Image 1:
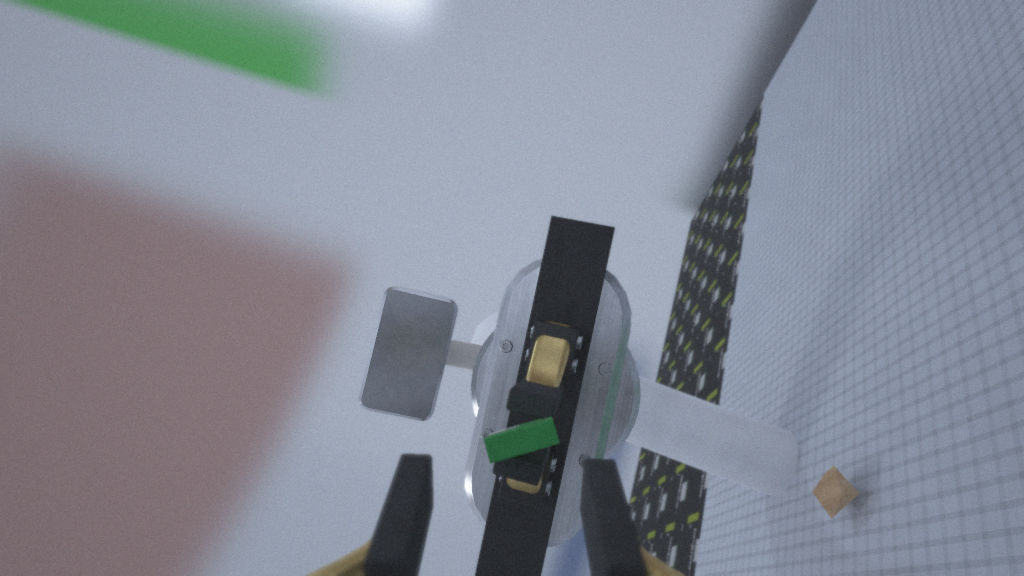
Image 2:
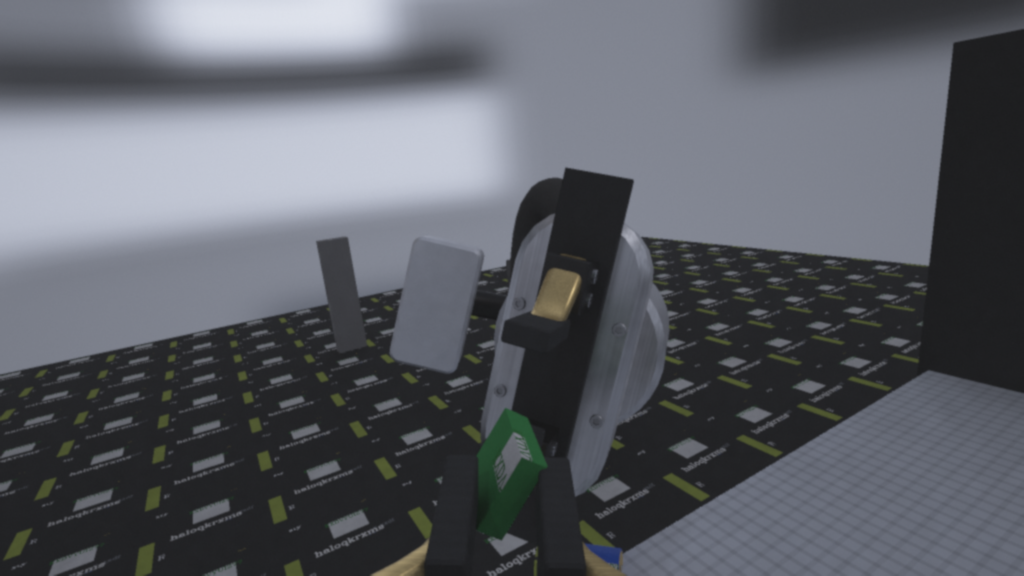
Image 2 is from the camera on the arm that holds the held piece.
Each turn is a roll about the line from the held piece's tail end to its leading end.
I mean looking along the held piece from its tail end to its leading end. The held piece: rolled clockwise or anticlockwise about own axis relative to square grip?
Clockwise
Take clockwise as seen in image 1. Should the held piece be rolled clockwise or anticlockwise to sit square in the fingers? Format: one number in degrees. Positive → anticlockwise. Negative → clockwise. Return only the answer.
-28.7
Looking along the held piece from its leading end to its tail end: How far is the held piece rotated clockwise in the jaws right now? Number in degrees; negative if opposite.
-28.7
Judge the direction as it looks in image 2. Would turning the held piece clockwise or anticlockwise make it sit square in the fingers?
Anticlockwise
